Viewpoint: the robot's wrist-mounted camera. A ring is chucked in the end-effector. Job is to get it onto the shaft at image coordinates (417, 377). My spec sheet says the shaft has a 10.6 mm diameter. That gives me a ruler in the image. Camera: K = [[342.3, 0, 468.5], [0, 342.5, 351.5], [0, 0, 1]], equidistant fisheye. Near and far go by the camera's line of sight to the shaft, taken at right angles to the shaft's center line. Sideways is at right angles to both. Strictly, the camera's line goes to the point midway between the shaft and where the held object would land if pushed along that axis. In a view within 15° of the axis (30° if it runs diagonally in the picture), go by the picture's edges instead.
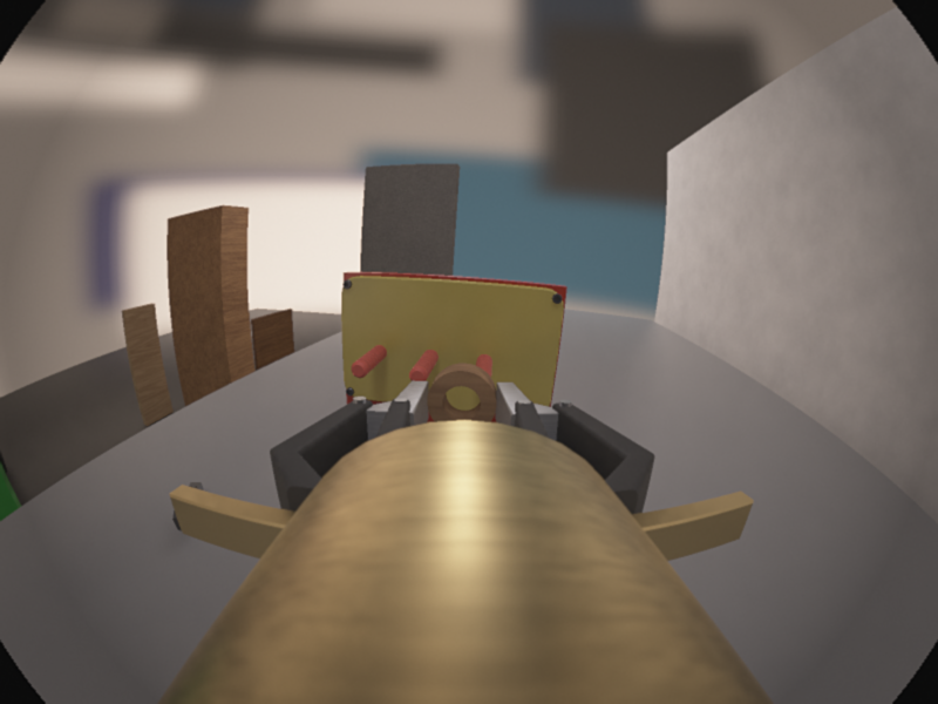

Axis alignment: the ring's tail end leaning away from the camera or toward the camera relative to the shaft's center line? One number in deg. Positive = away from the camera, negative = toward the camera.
-1.1
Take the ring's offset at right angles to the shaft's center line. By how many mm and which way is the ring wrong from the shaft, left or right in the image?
26 mm right
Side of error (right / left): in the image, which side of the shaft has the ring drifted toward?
Right
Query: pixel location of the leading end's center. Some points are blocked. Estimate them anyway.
(463, 394)
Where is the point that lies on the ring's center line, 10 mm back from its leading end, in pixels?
(461, 401)
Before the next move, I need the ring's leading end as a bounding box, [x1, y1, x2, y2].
[431, 363, 496, 423]
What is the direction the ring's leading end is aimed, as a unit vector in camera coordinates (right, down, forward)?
[0.08, -0.25, 0.96]
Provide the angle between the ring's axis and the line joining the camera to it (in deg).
22.5 degrees
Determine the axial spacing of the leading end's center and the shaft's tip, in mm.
18 mm
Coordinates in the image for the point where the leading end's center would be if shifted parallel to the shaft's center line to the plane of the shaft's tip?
(467, 381)
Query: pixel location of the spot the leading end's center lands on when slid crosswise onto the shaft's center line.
(409, 388)
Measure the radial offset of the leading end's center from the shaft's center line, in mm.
28 mm
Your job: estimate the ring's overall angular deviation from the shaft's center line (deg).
1.1 degrees
